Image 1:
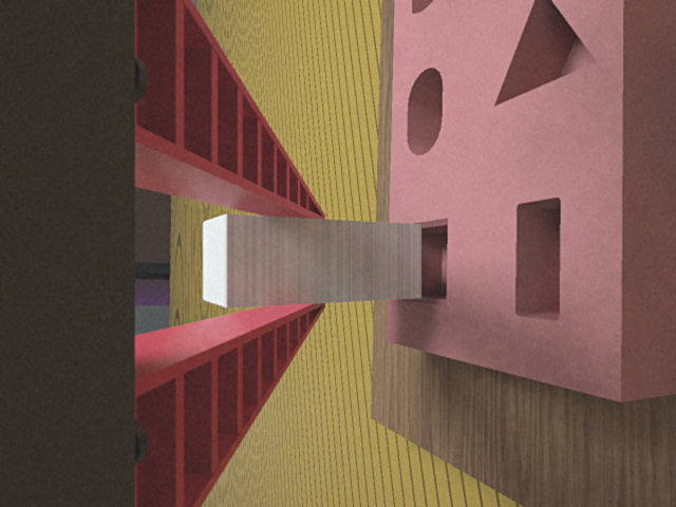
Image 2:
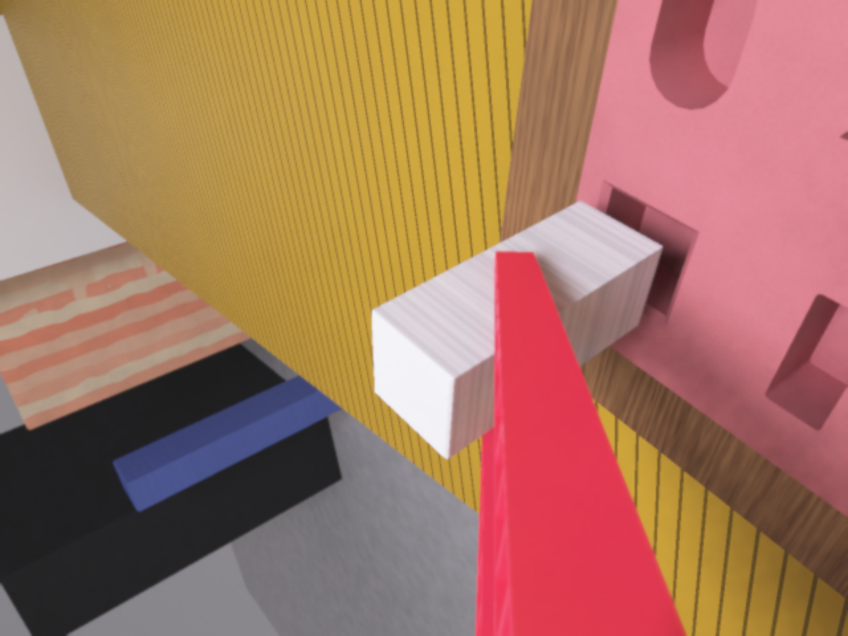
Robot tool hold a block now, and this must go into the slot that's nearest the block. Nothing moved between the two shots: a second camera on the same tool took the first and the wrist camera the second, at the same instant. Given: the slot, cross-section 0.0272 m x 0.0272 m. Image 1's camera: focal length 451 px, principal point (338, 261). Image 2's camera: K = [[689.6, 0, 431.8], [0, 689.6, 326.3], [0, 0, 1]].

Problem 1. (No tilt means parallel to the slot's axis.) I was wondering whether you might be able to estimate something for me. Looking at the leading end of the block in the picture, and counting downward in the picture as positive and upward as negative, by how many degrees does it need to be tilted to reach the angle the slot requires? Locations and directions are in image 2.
+4°
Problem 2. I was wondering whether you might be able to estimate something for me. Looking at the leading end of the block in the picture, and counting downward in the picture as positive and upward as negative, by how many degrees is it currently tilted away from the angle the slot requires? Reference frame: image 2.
-4°
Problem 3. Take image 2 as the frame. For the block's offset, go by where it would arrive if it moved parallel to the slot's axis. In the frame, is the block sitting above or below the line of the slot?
Above
